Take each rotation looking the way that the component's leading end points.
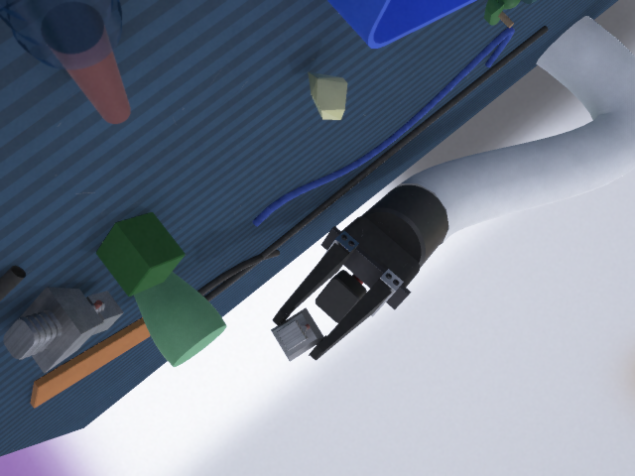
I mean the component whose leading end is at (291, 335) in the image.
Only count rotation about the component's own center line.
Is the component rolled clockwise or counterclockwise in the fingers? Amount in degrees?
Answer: Counterclockwise, 16°
